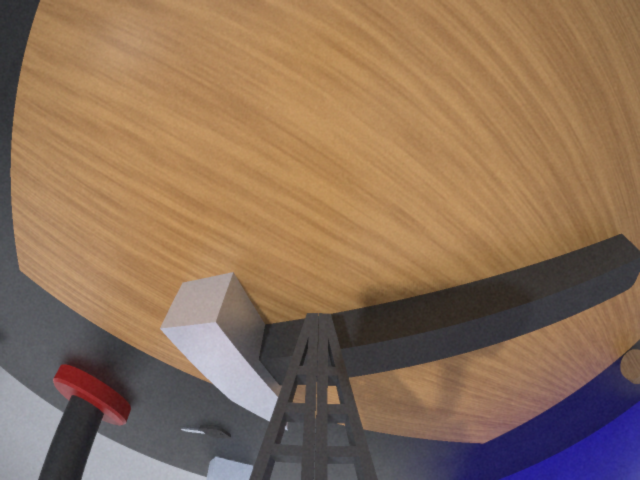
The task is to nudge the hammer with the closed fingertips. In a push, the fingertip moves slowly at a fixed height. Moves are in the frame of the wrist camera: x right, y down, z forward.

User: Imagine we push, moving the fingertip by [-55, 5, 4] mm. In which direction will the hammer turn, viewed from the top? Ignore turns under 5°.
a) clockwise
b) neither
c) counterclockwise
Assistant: c

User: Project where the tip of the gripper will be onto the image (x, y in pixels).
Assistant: [192, 320]

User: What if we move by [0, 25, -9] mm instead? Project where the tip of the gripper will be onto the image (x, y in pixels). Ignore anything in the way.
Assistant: [318, 383]

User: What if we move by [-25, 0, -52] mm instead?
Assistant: [210, 370]

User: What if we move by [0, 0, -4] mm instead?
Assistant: [318, 319]
